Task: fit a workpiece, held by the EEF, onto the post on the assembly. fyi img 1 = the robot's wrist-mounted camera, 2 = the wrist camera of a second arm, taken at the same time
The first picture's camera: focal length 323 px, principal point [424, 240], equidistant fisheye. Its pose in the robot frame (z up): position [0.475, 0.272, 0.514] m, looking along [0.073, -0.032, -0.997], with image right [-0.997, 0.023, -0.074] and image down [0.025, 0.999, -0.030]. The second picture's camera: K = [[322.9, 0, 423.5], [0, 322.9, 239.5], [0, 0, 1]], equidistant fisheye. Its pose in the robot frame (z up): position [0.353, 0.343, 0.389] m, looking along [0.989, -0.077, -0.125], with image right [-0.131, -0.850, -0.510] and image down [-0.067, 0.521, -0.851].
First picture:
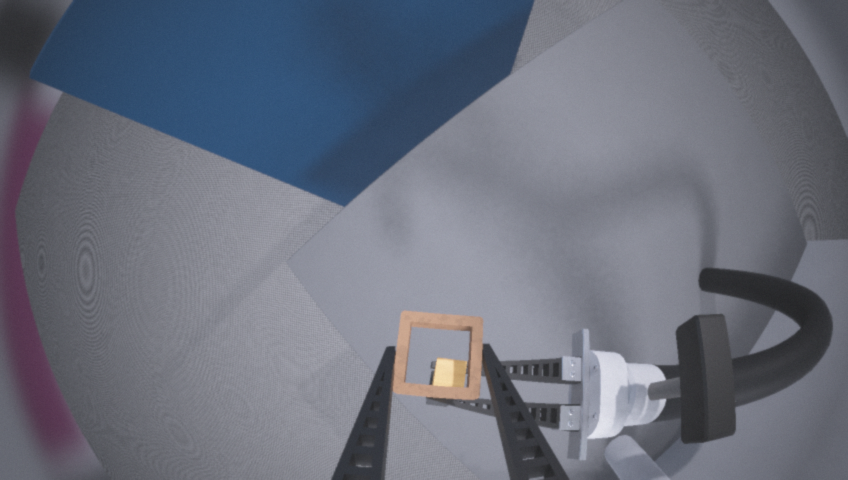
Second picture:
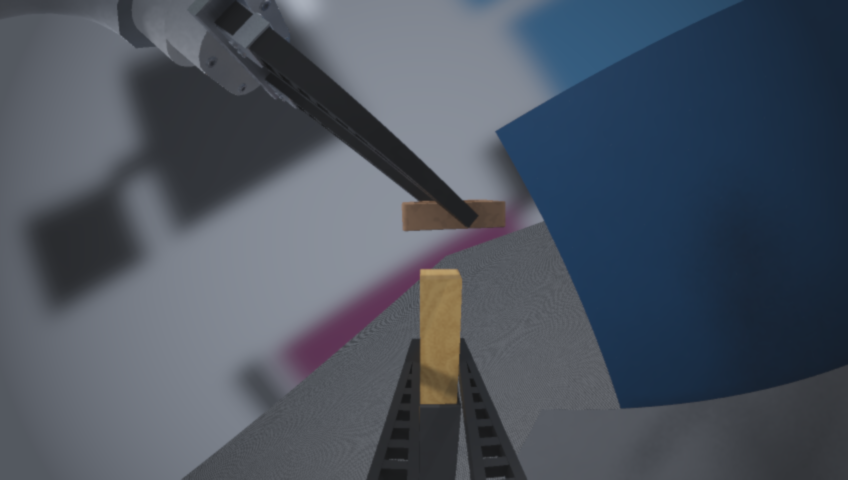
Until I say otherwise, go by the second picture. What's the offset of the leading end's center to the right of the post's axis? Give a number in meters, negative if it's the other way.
+0.0033
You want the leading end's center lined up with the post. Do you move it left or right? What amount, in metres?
Left, 0.0033 m
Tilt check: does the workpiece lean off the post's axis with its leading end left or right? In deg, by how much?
Right, 2°
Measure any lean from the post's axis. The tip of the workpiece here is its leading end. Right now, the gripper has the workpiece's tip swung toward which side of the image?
Right
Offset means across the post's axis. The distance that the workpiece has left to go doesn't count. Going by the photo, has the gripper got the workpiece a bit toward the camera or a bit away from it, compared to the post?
A bit away from the camera, 7.7 mm.
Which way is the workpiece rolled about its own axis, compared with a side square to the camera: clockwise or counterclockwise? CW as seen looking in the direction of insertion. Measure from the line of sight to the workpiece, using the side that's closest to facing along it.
Counterclockwise
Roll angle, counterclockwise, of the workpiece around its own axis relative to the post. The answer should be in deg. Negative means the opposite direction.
+3
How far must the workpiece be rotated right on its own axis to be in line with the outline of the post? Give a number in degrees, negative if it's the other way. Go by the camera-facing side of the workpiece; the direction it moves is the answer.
-3
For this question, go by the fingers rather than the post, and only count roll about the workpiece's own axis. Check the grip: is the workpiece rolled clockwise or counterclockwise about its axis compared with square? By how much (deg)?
Clockwise, 7°
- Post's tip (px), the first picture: [450, 373]
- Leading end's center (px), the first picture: [438, 357]
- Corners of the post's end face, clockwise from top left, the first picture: [437, 357], [467, 361], [463, 390], [433, 386]
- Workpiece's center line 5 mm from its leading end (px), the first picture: [438, 355]
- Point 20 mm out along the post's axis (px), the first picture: [454, 367]
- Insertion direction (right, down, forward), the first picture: [0.00, 0.53, 0.85]
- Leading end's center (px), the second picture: [449, 224]
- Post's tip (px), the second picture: [440, 274]
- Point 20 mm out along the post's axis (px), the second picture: [440, 222]
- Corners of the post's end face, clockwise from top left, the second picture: [420, 269], [457, 269], [462, 279], [420, 279]
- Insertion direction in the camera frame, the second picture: [0.00, 0.99, 0.15]
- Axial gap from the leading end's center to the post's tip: 0.0186 m
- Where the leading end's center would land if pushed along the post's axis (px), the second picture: [448, 269]
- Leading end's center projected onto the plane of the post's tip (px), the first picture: [436, 364]
